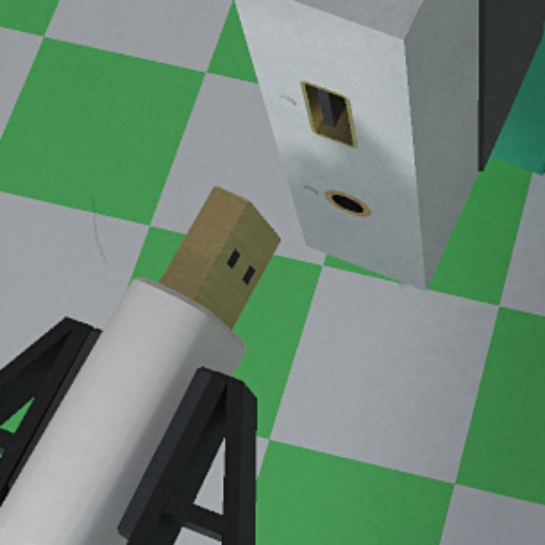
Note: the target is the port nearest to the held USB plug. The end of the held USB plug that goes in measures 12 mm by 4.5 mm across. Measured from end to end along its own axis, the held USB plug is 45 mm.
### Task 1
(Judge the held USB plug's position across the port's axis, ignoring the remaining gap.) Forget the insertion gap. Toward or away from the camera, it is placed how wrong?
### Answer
Too much toward the camera
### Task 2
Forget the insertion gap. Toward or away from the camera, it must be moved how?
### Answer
Away from the camera
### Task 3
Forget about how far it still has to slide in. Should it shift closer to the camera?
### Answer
No
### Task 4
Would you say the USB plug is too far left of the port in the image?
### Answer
Yes
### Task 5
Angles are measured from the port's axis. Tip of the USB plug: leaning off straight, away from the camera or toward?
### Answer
Toward
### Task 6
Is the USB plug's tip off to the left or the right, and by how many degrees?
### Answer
The right, 2°
